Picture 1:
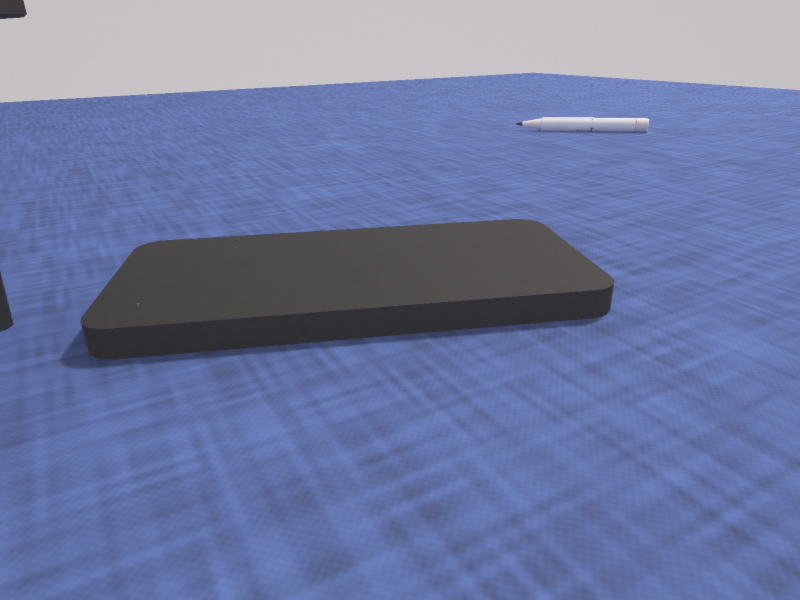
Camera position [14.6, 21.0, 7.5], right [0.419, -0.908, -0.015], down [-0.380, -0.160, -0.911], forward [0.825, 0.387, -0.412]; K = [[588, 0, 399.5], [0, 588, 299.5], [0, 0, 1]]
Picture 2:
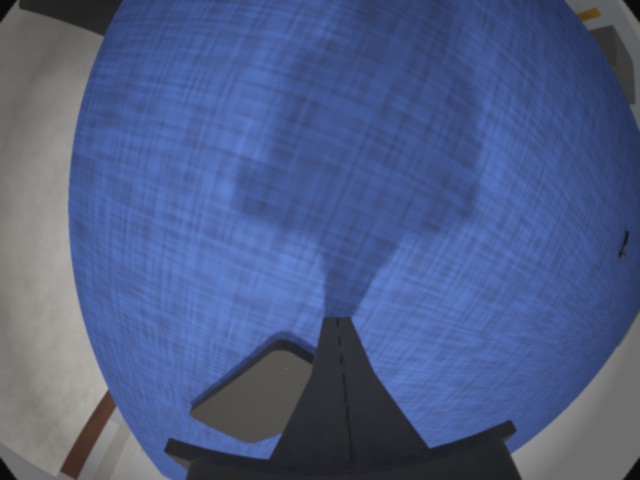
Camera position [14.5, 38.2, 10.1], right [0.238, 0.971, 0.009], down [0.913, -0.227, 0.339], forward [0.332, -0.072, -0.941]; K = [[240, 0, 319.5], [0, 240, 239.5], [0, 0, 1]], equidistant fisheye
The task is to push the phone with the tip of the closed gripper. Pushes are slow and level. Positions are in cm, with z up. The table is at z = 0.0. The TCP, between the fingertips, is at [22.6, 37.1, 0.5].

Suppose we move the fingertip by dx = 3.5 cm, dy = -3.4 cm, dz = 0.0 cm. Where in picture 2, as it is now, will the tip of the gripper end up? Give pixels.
[293, 374]

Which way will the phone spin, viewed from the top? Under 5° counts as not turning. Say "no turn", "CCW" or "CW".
no turn

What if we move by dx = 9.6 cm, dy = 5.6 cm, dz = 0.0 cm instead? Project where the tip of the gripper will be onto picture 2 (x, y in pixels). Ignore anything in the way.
[430, 393]

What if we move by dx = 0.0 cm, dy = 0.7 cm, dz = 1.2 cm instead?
[352, 337]

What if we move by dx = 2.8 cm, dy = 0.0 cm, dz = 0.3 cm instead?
[346, 363]
